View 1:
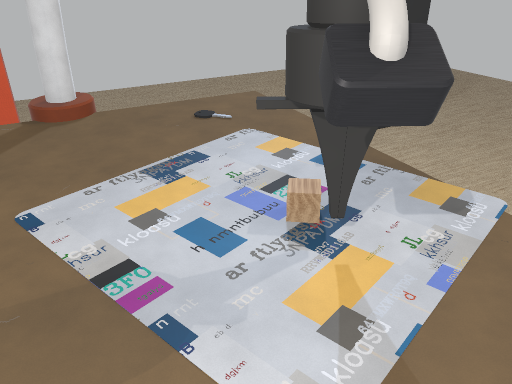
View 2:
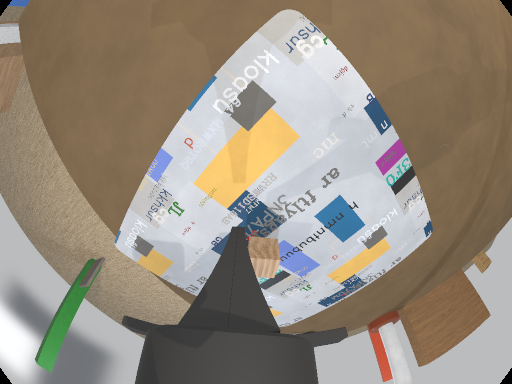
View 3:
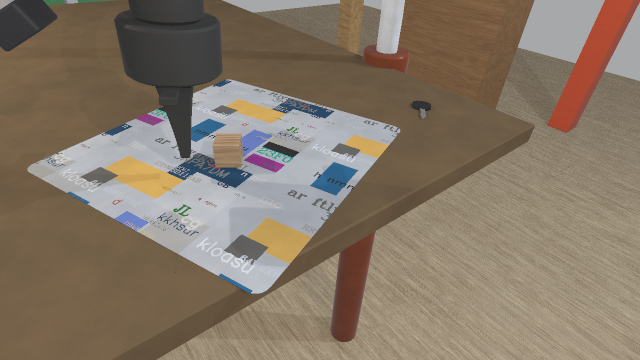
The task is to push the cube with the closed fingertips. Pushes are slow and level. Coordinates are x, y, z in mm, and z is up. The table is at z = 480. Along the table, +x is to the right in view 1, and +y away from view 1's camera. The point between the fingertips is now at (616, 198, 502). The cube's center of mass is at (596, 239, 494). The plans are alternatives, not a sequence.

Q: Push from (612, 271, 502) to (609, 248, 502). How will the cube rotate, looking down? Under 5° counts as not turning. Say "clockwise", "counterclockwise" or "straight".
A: clockwise

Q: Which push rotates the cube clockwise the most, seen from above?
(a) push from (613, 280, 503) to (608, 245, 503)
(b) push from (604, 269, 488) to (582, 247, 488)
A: (a)

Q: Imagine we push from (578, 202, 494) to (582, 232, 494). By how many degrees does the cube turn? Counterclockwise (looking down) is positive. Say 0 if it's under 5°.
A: -20

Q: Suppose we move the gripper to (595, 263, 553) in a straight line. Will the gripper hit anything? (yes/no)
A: no

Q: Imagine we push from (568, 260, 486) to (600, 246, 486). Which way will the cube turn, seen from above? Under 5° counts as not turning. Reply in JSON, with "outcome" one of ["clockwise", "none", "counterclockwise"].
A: {"outcome": "clockwise"}

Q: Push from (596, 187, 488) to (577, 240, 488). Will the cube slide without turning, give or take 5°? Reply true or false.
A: false
